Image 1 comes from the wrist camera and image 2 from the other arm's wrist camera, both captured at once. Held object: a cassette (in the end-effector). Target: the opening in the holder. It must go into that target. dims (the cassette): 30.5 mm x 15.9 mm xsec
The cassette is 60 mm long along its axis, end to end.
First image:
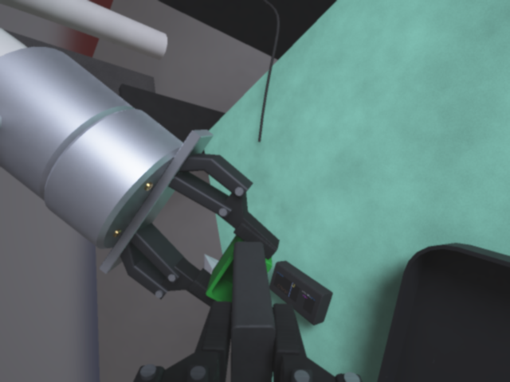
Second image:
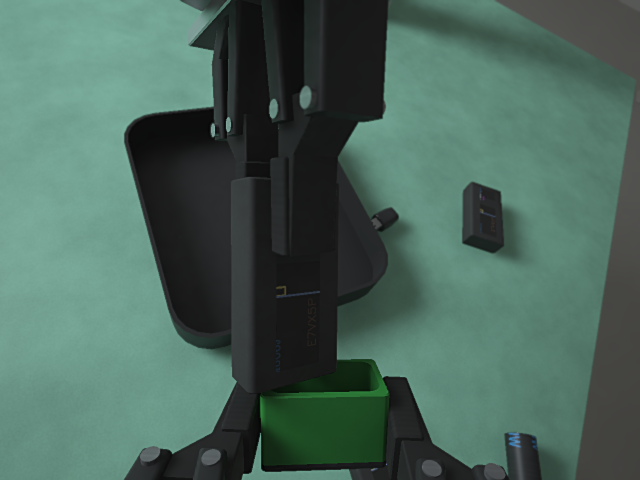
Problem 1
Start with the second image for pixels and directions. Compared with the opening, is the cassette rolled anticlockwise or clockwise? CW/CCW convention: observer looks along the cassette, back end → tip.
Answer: anticlockwise

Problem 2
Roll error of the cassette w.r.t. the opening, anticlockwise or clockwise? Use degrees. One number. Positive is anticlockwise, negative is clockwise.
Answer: 29.6

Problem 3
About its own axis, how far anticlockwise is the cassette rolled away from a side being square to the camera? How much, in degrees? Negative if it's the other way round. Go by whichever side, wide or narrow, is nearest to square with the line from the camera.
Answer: 28.4

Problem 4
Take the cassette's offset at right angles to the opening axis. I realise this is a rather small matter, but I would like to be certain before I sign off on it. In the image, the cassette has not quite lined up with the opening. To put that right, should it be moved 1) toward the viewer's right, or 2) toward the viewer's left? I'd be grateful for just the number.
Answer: 1

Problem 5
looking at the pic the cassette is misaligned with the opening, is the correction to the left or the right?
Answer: to the right

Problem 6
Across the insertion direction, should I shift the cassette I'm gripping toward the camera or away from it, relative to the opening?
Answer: I should shift it away from the camera.

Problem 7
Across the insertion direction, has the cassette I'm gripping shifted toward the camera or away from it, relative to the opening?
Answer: It has shifted toward the camera.

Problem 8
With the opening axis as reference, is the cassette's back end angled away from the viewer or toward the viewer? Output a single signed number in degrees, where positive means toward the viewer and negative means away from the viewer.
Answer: -4.9

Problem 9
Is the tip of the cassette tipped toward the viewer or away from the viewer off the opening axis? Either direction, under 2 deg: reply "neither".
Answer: toward

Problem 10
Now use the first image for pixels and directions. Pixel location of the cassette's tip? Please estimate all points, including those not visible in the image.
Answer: (247, 265)

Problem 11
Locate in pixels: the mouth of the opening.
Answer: (238, 280)

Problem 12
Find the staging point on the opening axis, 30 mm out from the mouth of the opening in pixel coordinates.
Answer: (233, 317)

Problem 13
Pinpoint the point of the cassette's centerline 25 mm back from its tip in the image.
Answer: (249, 295)

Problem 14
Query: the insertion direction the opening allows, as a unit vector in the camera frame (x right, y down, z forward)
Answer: [0.02, -0.30, 0.95]

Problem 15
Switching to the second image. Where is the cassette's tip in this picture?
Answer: (285, 374)

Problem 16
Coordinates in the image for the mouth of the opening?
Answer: (323, 375)

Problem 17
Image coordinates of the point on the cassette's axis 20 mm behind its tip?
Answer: (285, 311)

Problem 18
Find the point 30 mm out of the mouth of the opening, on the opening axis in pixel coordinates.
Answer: (325, 284)

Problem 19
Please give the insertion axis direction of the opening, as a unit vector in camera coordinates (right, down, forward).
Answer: [-0.02, 0.99, 0.15]

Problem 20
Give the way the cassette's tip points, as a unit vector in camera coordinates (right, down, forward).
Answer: [-0.01, 1.00, 0.06]

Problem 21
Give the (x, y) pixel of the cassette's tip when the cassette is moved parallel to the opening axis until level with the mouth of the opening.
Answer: (285, 377)

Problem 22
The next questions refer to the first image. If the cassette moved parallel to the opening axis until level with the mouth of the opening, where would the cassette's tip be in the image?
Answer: (248, 264)
